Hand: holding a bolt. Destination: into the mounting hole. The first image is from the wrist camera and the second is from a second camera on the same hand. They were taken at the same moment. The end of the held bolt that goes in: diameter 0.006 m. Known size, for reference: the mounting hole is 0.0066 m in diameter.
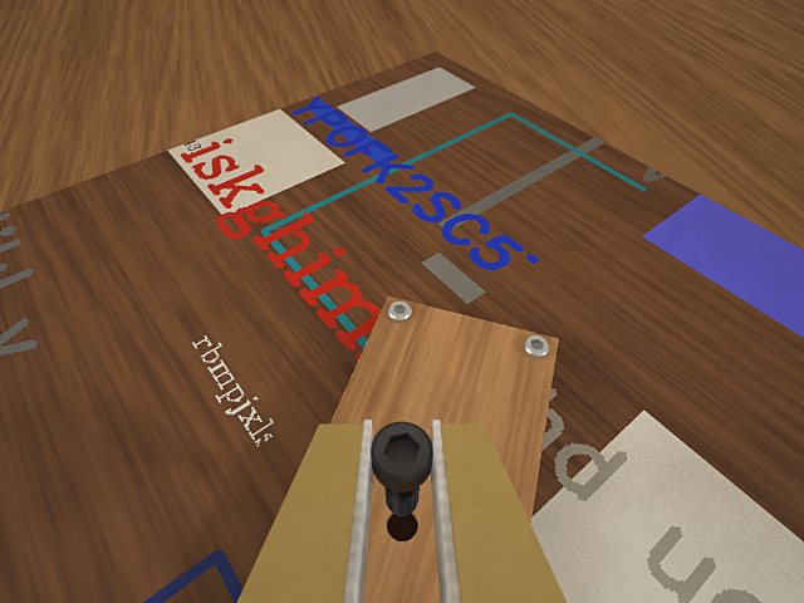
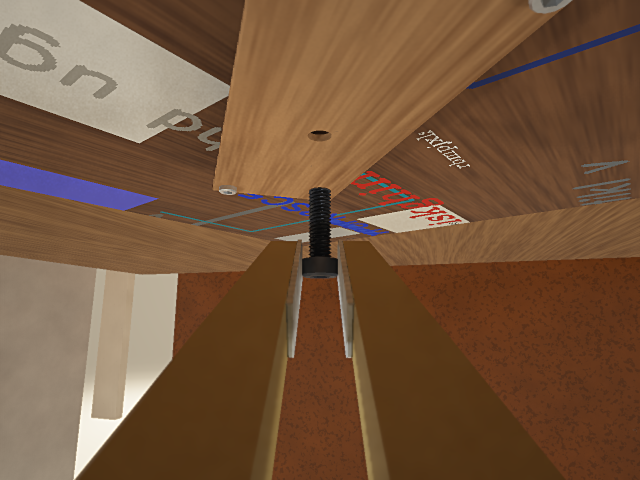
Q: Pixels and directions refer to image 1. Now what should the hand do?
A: It's lined up and straight, so guide it straight in.
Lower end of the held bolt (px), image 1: (402, 499)
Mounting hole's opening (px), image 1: (402, 524)
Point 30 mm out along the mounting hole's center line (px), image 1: (402, 470)
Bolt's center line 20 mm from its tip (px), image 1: (401, 456)
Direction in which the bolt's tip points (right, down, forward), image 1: [0.00, 0.63, 0.77]
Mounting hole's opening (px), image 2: (319, 136)
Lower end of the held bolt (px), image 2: (319, 190)
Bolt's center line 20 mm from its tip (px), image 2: (320, 265)
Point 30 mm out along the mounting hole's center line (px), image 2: (319, 244)
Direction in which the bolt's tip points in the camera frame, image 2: [0.00, -0.98, 0.19]
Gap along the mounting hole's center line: 15.4 mm
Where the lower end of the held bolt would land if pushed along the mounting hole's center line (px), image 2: (319, 136)
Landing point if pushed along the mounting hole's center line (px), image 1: (402, 524)
